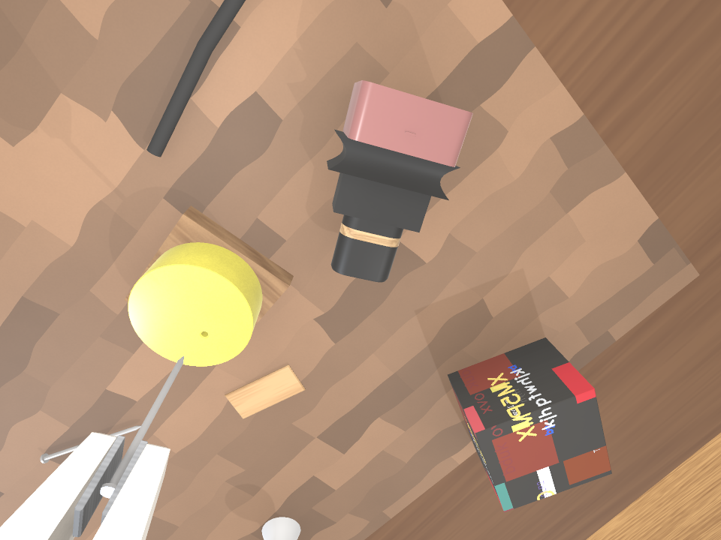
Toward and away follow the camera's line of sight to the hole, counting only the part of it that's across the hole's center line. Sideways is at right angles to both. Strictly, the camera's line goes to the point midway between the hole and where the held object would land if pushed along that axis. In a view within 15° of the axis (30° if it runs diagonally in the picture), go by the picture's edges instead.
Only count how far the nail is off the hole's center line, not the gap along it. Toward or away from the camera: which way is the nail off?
Toward the camera
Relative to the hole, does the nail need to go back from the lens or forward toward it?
Back from the lens, 5.3 mm.
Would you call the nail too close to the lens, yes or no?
Yes
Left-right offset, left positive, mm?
3.1 mm
